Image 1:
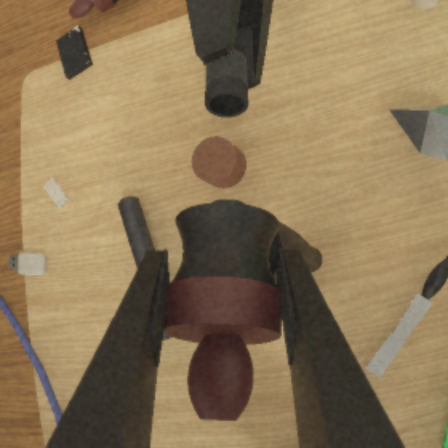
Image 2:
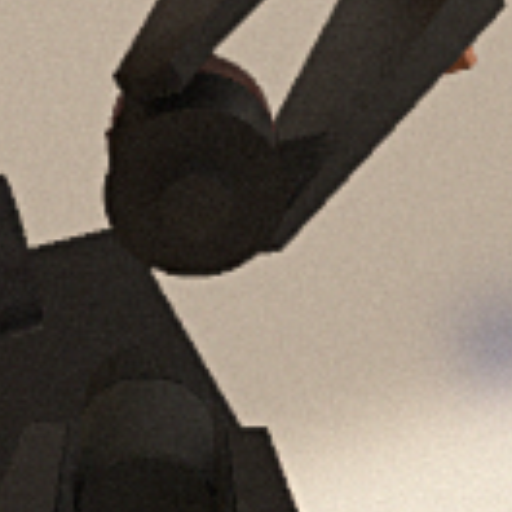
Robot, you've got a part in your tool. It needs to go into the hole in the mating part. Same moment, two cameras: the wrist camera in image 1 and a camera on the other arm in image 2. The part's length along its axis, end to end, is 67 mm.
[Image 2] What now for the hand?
Swing the part's rear end 3° toward the viewer, pivoting on its tip. Shift the part 8.2 mm to the left and 4.3 mm away from the viewer. Then push it straight in.
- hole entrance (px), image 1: (226, 105)
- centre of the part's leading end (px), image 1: (228, 207)
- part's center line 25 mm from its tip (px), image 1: (224, 281)
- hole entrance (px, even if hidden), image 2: (147, 397)
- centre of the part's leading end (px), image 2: (196, 209)
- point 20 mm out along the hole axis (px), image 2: (148, 321)
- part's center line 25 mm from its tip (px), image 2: (193, 158)
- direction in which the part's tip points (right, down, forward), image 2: [-0.01, 0.22, -0.97]
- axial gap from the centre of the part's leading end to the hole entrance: 49.7 mm
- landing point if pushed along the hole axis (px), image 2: (206, 369)
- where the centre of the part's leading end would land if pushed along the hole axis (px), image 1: (227, 89)
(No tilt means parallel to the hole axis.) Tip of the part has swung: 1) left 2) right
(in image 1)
2
